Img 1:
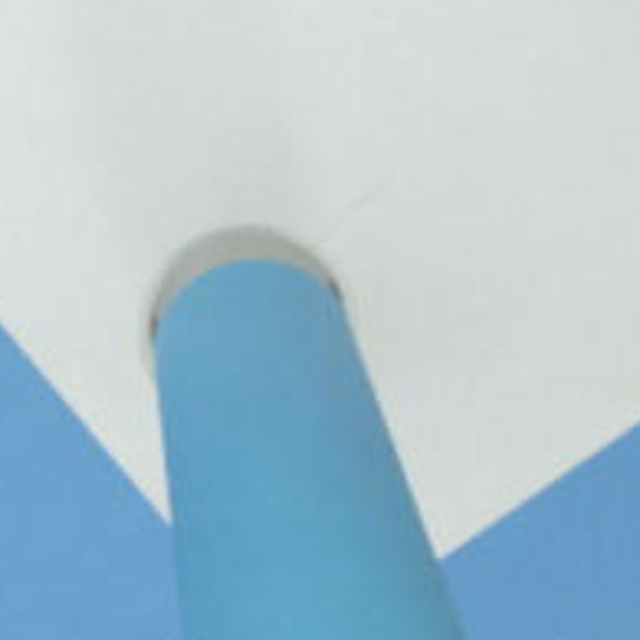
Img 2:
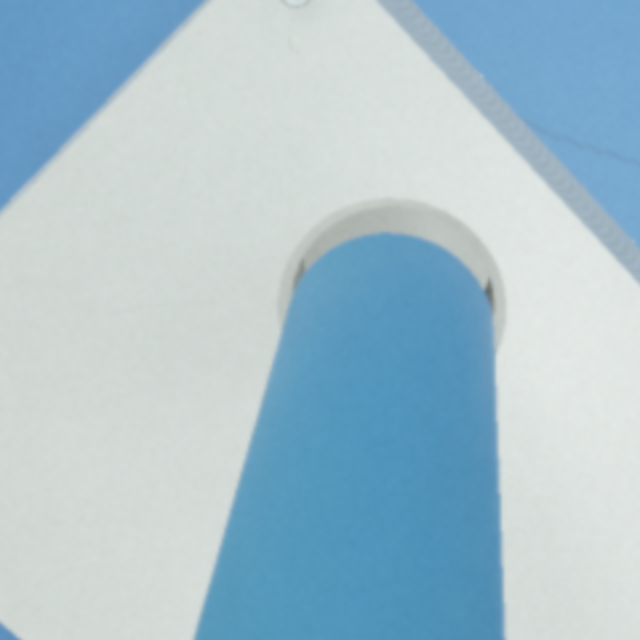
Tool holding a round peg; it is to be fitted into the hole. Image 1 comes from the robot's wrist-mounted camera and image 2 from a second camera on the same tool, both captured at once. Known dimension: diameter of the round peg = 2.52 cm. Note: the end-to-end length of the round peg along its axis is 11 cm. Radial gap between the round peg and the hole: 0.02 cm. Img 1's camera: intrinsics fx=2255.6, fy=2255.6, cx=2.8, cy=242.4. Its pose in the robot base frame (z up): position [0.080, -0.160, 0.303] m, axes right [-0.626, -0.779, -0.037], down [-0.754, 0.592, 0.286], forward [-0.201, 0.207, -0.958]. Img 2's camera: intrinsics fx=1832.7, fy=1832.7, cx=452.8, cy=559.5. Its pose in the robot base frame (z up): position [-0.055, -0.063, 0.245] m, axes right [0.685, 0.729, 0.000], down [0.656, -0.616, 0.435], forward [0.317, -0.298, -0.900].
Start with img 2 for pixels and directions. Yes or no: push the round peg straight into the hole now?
Yes. It's lined up and straight, so push it straight in.
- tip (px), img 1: [253, 354]
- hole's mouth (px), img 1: [248, 330]
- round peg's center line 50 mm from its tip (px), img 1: [290, 514]
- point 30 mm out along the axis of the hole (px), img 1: [265, 413]
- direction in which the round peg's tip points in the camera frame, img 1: [0.03, -0.29, 0.96]
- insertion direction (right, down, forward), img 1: [0.04, -0.29, 0.96]
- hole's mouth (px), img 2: [392, 310]
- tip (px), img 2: [389, 334]
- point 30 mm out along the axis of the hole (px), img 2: [384, 395]
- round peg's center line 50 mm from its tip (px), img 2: [369, 504]
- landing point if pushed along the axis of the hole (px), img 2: [392, 310]
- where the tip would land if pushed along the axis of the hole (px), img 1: [248, 330]
